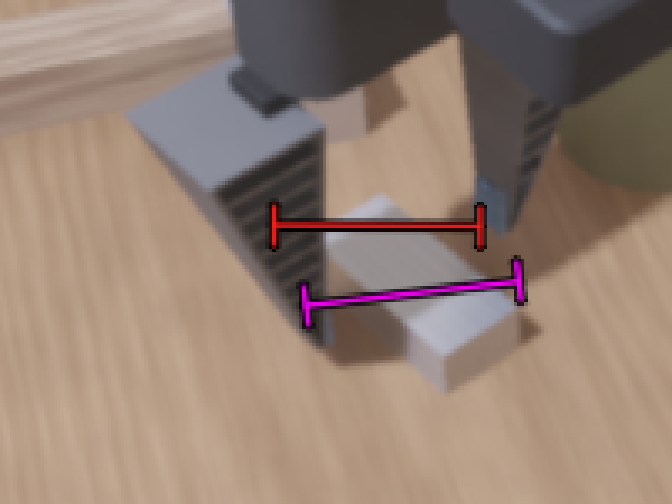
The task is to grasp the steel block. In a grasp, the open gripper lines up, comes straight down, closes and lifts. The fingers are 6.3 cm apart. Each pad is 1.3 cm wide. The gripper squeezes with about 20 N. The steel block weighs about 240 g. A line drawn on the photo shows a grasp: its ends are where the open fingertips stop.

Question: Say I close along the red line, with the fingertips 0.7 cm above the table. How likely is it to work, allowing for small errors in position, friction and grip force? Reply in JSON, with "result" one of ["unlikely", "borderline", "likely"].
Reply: {"result": "unlikely"}
